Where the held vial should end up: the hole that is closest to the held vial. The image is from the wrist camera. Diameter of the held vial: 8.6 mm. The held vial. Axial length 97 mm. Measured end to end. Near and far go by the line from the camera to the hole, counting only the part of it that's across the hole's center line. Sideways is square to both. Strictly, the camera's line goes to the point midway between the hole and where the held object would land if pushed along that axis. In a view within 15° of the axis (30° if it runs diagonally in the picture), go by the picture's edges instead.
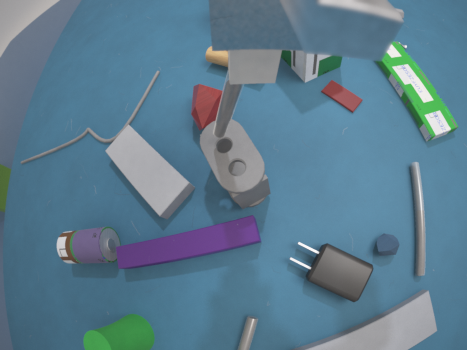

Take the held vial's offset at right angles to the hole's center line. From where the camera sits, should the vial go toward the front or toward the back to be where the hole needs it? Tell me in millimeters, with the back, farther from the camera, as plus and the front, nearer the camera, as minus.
-3.7 mm
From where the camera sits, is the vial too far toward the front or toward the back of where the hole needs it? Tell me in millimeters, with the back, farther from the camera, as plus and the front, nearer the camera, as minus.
+3.7 mm
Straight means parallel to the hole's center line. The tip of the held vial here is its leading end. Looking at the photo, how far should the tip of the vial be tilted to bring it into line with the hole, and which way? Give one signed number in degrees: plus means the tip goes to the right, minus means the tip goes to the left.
17°
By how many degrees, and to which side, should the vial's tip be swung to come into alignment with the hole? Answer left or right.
17 degrees, right
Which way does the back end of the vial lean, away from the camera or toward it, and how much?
Toward the camera, 14 degrees.
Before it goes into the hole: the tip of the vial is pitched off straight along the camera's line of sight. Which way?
Away from the lens
